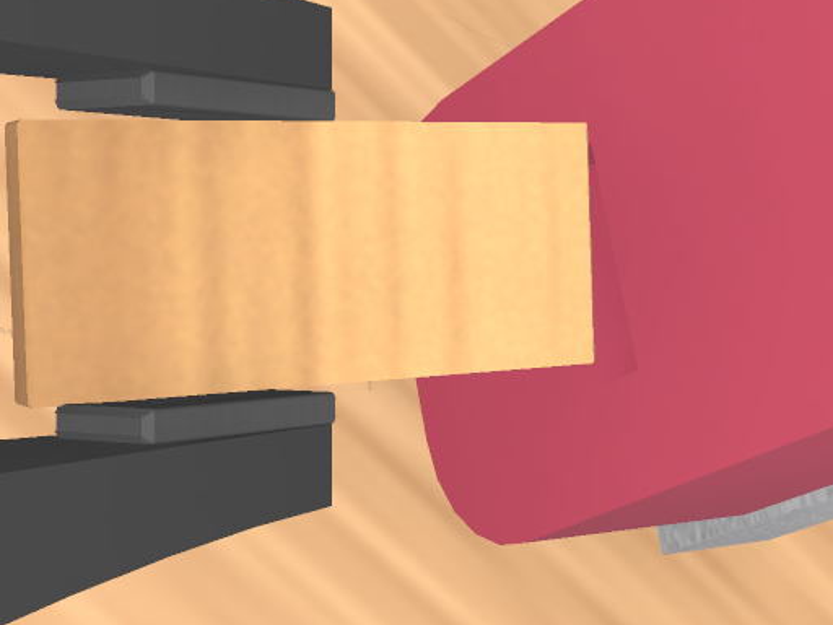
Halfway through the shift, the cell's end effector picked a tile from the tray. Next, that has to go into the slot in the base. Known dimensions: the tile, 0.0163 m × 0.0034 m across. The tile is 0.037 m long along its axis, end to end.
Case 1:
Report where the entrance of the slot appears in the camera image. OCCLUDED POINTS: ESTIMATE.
(597, 263)
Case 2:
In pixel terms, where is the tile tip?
(580, 243)
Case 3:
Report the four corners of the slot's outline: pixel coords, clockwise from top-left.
(557, 162), (590, 142), (638, 370), (603, 386)
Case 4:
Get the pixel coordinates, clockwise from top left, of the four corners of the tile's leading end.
(564, 125), (588, 122), (596, 362), (572, 360)
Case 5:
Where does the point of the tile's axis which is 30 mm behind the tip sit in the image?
(135, 259)
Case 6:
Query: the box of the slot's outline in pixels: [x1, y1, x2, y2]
[557, 142, 638, 386]
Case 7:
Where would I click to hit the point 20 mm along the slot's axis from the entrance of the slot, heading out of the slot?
(350, 263)
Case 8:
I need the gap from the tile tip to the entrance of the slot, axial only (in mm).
4 mm
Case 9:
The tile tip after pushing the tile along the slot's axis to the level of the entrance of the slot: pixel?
(631, 243)
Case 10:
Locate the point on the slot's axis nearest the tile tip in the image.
(546, 263)
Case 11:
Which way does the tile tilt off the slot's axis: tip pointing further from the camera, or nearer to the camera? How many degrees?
Nearer, 8°
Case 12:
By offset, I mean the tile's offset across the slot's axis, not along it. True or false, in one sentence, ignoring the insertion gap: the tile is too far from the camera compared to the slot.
False, it is not too far from the camera.
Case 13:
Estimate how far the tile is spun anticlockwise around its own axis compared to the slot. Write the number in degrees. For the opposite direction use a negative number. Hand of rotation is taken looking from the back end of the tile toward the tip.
-19
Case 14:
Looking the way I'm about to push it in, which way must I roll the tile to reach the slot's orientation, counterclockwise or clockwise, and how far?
Counterclockwise, 19°.
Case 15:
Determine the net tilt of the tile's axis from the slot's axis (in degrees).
9°
